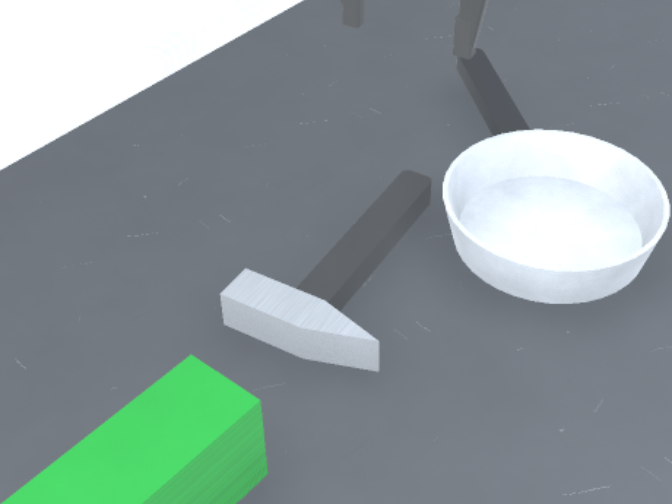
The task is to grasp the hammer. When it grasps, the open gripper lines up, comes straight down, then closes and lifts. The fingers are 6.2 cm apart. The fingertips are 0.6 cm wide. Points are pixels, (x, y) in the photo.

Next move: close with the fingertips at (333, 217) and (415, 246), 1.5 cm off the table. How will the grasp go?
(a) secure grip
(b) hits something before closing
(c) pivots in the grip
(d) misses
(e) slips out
c
